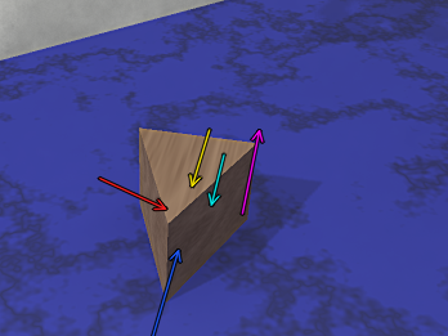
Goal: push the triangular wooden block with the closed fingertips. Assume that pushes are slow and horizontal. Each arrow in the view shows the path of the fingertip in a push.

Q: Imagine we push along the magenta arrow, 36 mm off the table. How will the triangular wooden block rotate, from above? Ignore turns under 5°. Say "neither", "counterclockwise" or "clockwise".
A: counterclockwise
